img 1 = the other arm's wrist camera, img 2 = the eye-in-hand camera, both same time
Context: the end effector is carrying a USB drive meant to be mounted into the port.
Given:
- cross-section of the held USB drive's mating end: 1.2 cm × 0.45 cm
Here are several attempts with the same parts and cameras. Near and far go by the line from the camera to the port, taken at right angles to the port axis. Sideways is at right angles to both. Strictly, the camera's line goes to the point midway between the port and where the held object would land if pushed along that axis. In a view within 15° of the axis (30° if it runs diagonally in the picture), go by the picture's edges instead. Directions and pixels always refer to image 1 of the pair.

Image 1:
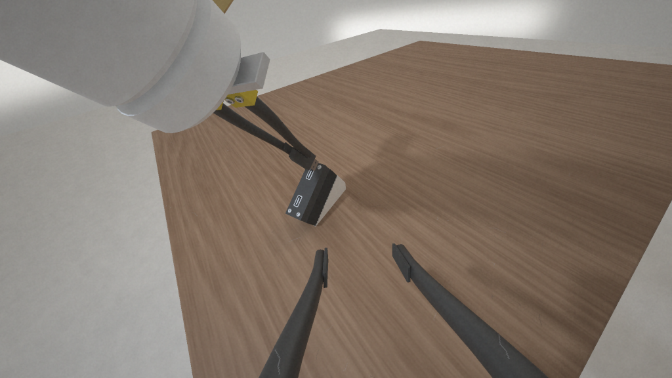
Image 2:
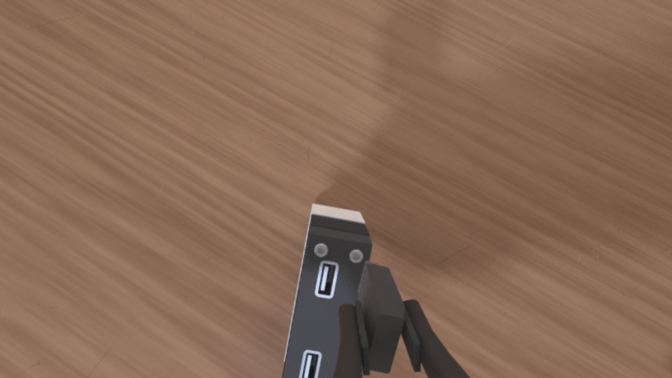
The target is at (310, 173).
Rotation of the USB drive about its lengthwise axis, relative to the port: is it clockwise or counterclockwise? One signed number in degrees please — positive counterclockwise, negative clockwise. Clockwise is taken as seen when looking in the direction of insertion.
-3
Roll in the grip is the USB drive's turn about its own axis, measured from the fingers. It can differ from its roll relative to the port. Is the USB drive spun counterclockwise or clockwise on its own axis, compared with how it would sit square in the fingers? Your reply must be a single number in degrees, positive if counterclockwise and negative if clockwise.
-17

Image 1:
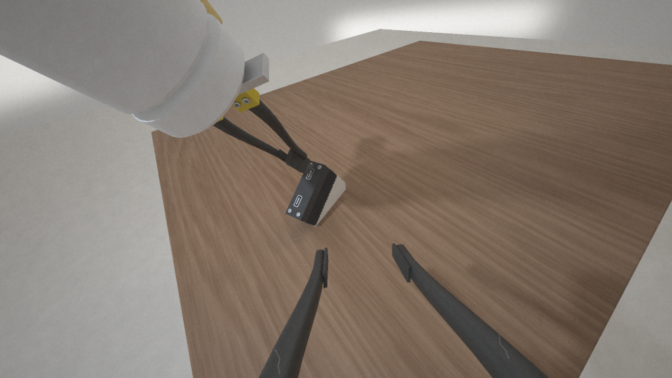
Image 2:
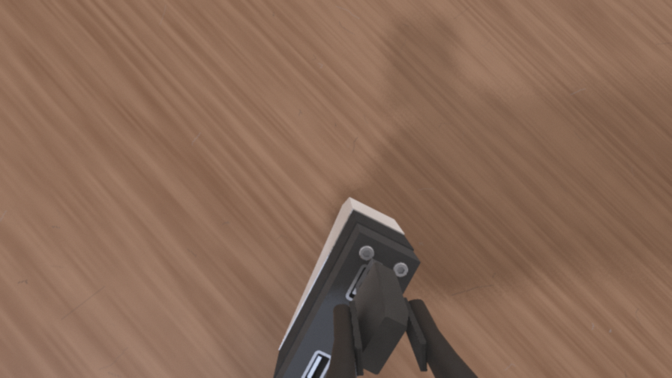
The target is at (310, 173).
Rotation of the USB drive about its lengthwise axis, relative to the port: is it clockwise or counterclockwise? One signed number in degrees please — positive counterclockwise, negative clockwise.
-1
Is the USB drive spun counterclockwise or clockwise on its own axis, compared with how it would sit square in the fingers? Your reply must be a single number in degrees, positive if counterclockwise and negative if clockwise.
-32

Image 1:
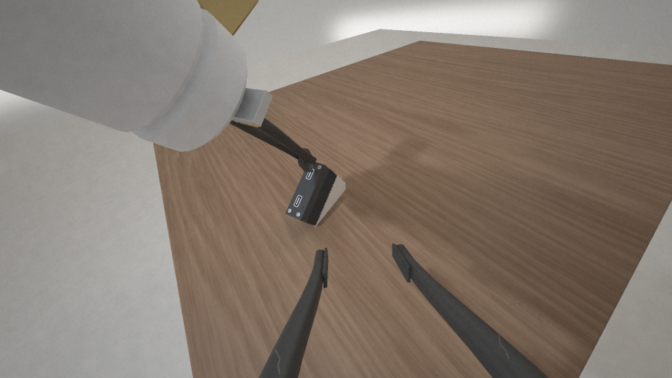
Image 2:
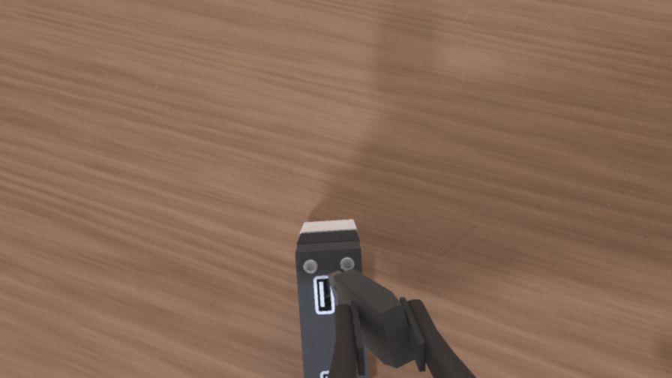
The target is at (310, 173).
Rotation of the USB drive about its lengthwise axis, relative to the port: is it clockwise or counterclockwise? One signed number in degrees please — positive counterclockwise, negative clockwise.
12
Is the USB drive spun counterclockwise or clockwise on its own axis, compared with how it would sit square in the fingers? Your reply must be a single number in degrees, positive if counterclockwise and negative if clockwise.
12

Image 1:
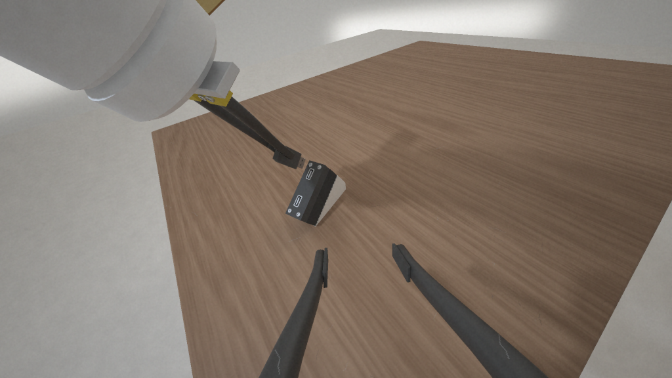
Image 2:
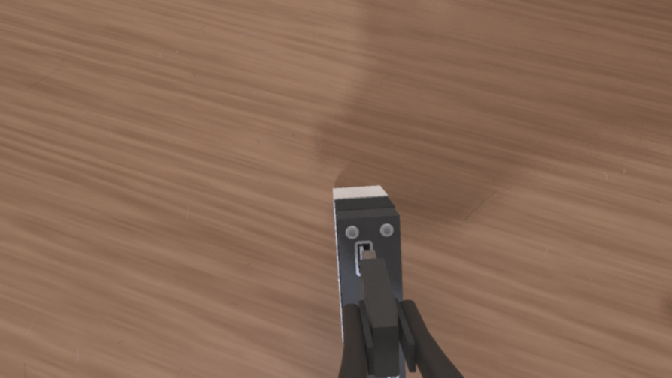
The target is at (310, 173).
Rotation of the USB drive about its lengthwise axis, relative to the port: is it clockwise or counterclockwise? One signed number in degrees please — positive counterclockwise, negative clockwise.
0
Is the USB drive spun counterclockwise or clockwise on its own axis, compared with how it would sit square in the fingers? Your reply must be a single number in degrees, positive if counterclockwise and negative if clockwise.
0
